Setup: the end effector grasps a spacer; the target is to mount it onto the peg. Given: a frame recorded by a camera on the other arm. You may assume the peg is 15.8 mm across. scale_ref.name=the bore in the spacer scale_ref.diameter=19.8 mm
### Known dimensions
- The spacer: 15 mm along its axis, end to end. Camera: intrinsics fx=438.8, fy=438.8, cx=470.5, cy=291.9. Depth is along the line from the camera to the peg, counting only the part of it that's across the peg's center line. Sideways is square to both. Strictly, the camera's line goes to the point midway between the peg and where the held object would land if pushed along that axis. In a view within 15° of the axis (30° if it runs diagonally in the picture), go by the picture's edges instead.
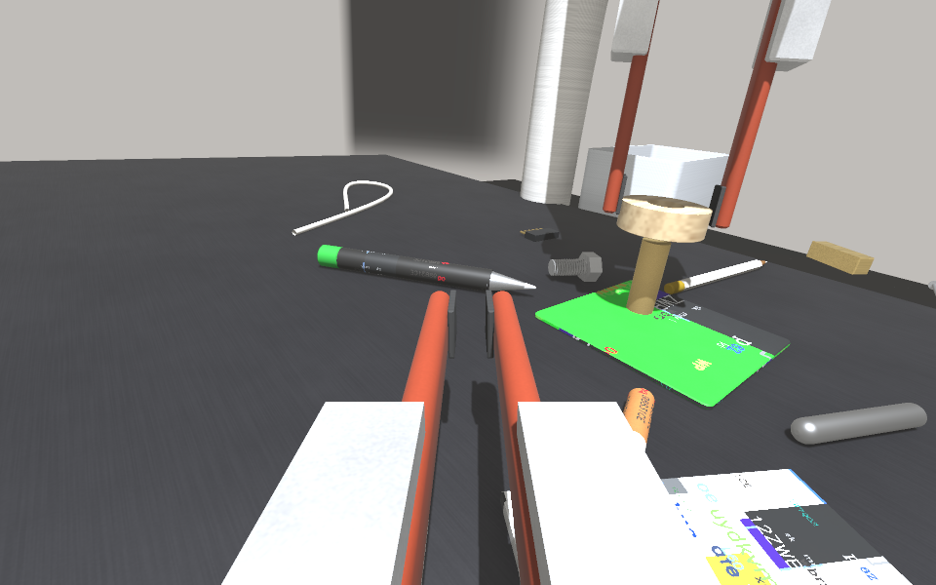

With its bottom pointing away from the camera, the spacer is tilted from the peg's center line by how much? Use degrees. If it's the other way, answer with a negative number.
0
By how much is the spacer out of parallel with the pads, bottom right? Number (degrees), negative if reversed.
0
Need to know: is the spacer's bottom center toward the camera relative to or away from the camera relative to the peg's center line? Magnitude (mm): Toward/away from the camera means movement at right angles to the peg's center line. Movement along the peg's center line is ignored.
Can't tell exactly from this view: somewhere between 5.0 mm toward and 5.0 mm away. A closer look or another angle would help.
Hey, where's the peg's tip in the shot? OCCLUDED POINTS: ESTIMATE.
(656,240)
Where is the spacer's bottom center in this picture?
(659,230)
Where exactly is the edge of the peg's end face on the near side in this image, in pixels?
(656,244)
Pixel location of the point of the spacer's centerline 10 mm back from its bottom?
(663,212)
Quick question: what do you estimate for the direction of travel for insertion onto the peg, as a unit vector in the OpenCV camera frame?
[-0.08, 0.91, 0.40]
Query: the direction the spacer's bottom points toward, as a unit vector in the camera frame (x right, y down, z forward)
[-0.08, 0.91, 0.40]
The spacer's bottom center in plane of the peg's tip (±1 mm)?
No
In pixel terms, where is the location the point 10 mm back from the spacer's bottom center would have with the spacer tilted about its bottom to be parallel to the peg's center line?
(663,212)
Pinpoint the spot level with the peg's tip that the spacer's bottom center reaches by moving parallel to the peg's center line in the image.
(656,241)
